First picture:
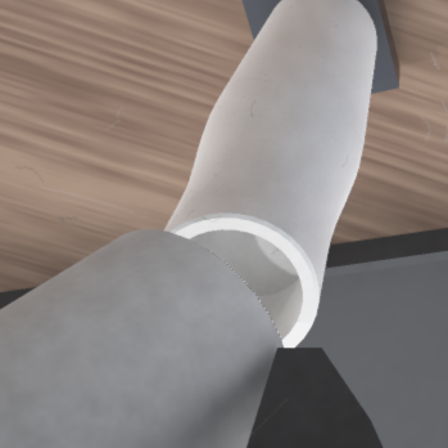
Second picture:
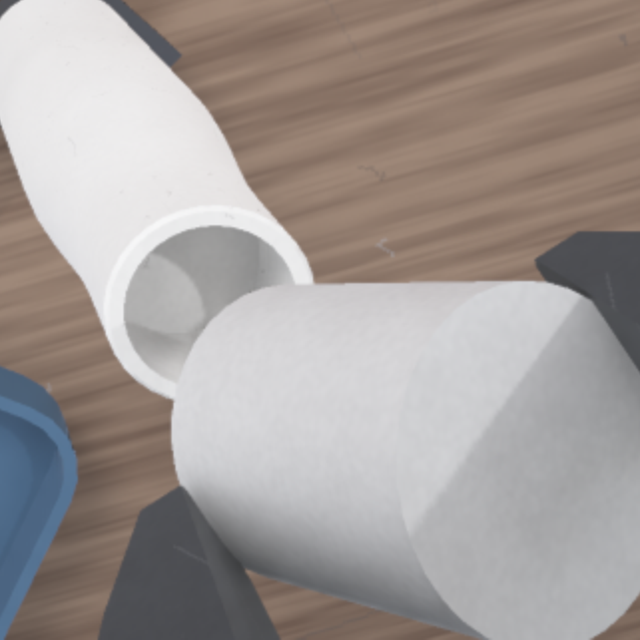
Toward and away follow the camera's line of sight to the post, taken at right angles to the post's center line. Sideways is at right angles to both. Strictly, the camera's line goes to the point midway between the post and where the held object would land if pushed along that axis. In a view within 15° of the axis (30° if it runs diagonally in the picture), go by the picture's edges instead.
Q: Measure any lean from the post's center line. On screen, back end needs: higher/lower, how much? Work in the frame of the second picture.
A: Lower, 20°
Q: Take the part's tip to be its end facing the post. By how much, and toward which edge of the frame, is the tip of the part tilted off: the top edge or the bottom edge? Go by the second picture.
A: 20° toward the bottom edge
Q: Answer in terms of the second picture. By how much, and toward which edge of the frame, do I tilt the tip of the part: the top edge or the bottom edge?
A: 20° toward the top edge
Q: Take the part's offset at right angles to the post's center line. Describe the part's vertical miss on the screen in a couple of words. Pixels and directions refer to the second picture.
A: Too far down
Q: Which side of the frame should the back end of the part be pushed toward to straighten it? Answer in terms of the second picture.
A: Left
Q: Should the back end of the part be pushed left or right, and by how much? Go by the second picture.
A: Left, 21°
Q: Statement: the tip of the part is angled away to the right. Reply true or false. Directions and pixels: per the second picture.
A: false
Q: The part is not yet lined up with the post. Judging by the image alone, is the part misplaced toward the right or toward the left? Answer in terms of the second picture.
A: Toward the right
